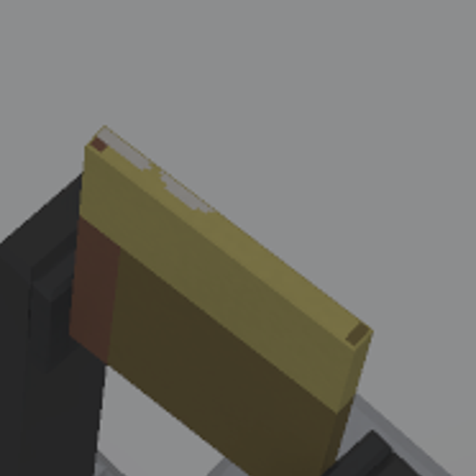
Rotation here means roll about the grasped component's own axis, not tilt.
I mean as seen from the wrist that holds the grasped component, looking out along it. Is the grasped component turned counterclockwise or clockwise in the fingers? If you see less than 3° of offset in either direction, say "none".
clockwise
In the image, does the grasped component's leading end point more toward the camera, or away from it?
toward
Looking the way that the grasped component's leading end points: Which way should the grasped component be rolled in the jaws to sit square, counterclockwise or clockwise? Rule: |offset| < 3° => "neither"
counterclockwise
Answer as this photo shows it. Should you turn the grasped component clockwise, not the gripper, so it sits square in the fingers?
yes
